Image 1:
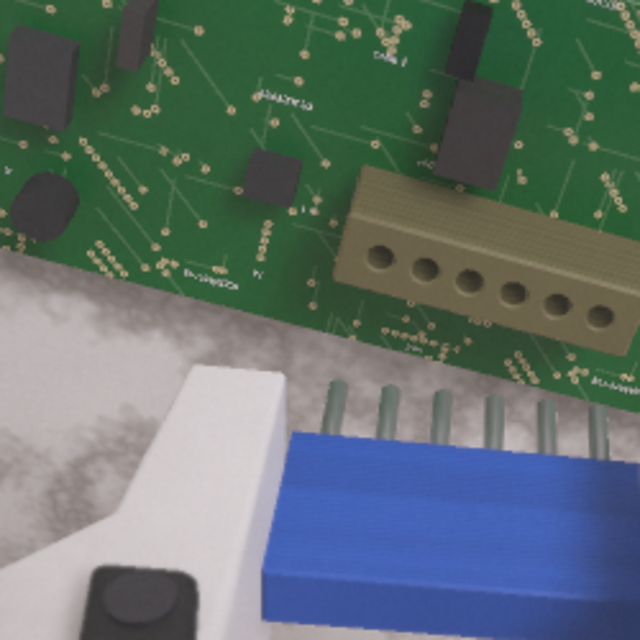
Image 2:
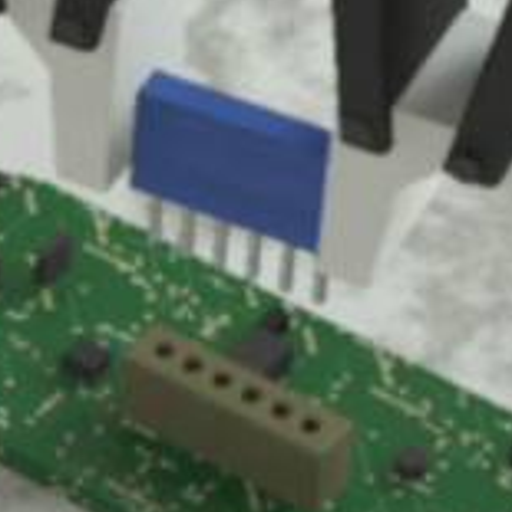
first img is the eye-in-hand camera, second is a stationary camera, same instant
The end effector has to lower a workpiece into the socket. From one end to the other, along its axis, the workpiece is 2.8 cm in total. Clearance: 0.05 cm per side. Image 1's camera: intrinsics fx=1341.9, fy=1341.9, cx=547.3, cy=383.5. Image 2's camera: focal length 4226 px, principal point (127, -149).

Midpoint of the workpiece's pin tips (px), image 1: (468, 399)
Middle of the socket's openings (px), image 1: (491, 289)
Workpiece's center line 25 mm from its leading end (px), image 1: (458, 584)
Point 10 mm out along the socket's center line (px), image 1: (486, 340)
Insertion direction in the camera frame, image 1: [0.01, -0.59, 0.81]
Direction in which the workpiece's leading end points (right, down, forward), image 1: [-0.01, -0.60, 0.80]
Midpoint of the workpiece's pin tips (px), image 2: (235, 270)
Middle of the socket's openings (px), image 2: (235, 386)
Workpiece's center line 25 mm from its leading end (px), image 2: (248, 133)
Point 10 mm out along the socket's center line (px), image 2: (239, 334)
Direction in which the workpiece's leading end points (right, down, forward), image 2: [-0.05, 0.80, 0.59]
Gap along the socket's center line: 21 mm
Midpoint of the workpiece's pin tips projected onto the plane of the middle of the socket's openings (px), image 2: (228, 383)
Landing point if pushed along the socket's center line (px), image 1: (480, 285)
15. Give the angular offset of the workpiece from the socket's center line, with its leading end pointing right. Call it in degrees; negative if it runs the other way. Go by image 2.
-1.1
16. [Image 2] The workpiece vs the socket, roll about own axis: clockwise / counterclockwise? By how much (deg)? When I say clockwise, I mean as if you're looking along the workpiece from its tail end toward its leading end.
Counterclockwise, 10.0 deg
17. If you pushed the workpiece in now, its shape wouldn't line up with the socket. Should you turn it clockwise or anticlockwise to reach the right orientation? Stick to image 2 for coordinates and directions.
Turn it clockwise.
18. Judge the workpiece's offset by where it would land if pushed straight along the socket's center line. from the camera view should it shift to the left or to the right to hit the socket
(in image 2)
to the right
